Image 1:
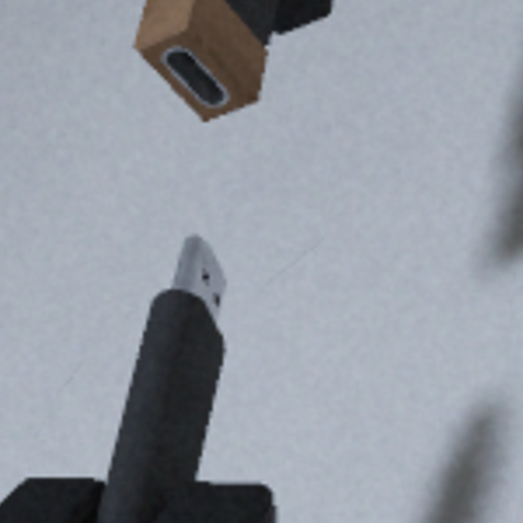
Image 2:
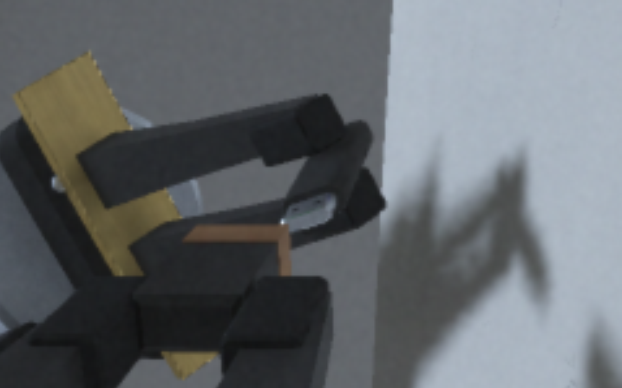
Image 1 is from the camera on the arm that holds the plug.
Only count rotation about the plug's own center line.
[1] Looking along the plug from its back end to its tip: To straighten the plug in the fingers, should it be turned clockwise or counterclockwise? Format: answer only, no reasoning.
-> clockwise
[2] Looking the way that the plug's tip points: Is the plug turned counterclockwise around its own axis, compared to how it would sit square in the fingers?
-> yes
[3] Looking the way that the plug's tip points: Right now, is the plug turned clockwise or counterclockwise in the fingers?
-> counterclockwise
